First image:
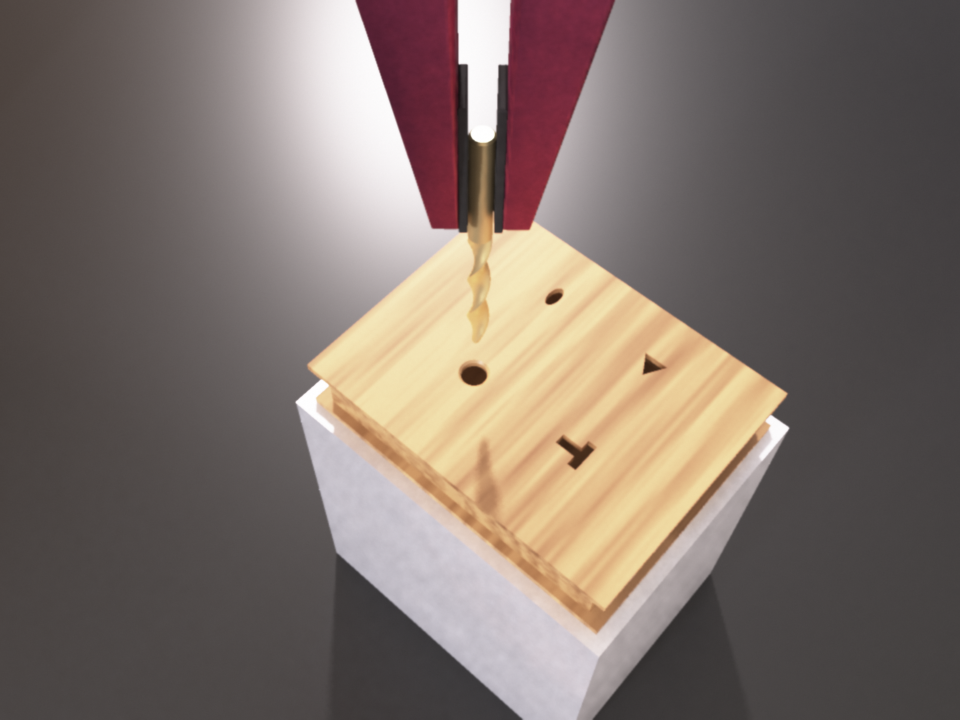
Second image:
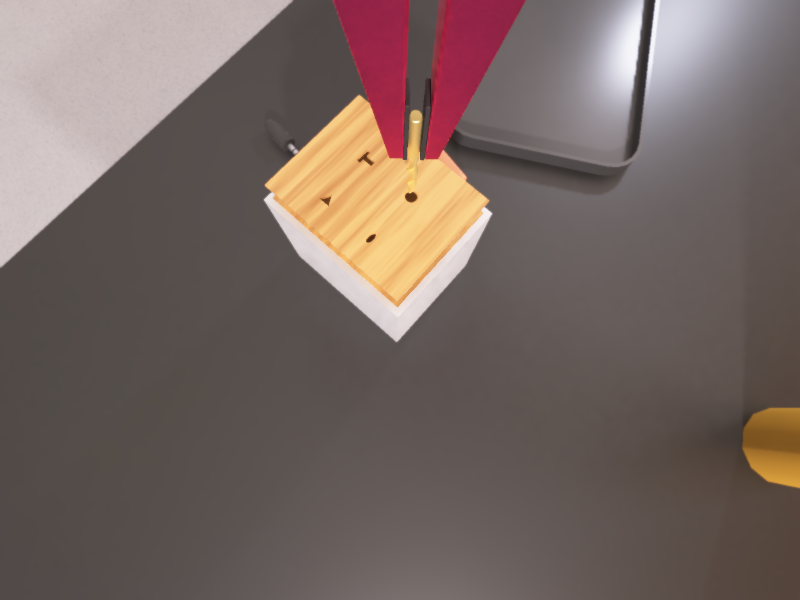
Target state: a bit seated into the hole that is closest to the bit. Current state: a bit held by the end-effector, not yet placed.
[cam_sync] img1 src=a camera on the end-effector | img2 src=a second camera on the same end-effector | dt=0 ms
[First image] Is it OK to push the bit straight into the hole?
No. Shift the bit 0.5 mm to the left and 1.9 mm nearer to the camera. Then guide it straight in.
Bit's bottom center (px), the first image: (477, 334)
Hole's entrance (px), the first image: (474, 373)
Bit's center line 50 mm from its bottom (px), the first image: (482, 148)
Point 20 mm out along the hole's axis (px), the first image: (474, 317)
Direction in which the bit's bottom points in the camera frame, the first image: [-0.02, 0.56, 0.83]
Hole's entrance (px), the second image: (411, 195)
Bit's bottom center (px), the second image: (410, 188)
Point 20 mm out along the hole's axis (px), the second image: (412, 174)
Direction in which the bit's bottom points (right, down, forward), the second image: [-0.02, 0.19, 0.98]
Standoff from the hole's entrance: 11.4 mm
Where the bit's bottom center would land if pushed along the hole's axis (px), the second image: (409, 199)
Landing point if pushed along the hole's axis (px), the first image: (476, 365)
